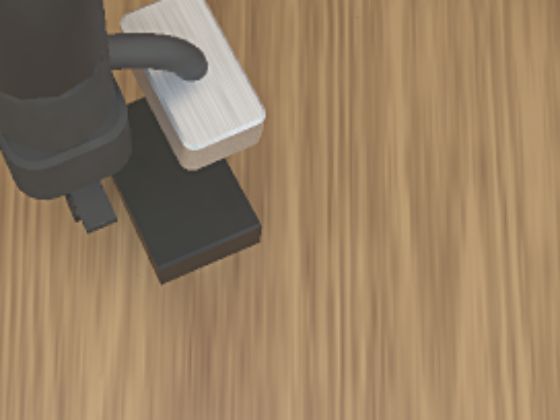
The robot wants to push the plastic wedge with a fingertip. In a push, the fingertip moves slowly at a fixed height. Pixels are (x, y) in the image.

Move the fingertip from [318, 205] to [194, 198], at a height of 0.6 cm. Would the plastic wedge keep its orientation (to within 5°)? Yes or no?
Yes
